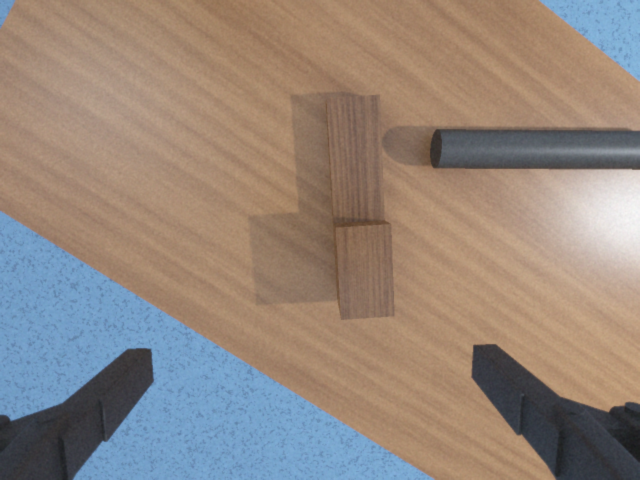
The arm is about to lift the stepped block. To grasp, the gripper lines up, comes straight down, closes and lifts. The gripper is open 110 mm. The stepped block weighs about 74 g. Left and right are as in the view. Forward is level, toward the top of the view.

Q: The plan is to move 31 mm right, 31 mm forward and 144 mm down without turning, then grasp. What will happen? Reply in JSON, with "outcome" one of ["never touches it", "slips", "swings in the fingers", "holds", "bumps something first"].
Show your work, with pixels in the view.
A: Open fingertips: [278, 224] and [437, 223]
Their height above the table: 8 mm
Way in: clear.
The fingers overlap it by 31 mm from their tips.
Width at the pads: 34 mm
Once gripped, the pads press on it head-on.
Weight: about 74 g
Center of mass: [359, 227], 2 mm horizontally from the middle of where it's gripped
The pads can hold that.
Answer: {"outcome": "holds"}

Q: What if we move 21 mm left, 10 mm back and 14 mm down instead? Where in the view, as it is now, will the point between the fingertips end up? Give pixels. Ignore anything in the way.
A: [259, 370]

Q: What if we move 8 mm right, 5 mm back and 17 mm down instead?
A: [334, 354]
